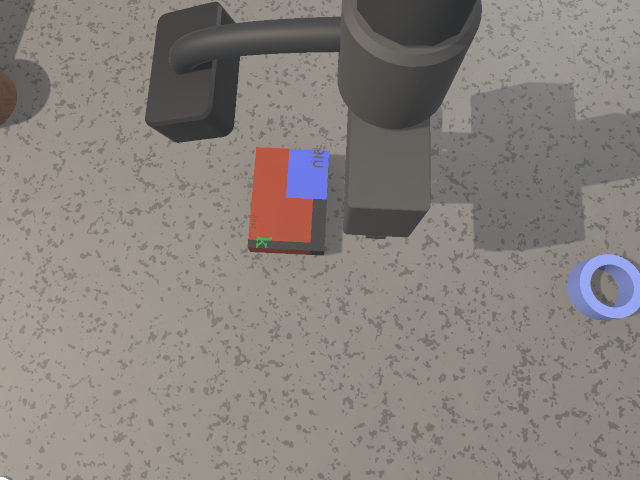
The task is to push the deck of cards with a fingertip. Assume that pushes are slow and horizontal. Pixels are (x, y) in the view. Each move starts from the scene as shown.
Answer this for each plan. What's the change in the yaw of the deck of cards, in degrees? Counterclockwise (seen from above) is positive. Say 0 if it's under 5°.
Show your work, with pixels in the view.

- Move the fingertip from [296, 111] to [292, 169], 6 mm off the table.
Center of mass: [289, 201]
The line of the push goes through the center of mass.
That leaves almost no lever to turn it.
Answer: 0

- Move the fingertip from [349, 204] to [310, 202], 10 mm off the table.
Center of mass: [289, 201]
Looking along the push, its line passes 1 mm left of the center of mass.
That leaves almost no lever to turn it.
Answer: 0

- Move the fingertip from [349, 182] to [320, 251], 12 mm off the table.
Center of mass: [289, 201]
Looking along the push, its line passes 38 mm left of the center of mass.
Pushing on the left turns it clockwise.
Answer: -8

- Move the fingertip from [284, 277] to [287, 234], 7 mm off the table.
Center of mass: [289, 201]
The line of the push goes through the center of mass.
That leaves almost no lever to turn it.
Answer: 0

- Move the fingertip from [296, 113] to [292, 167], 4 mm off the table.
Center of mass: [289, 201]
The line of the push goes through the center of mass.
That leaves almost no lever to turn it.
Answer: 0

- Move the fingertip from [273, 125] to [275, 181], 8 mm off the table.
Center of mass: [289, 201]
Looking along the push, its line passes 11 mm right of the center of mass.
Pushing on the right turns it counterclockwise.
Answer: 10
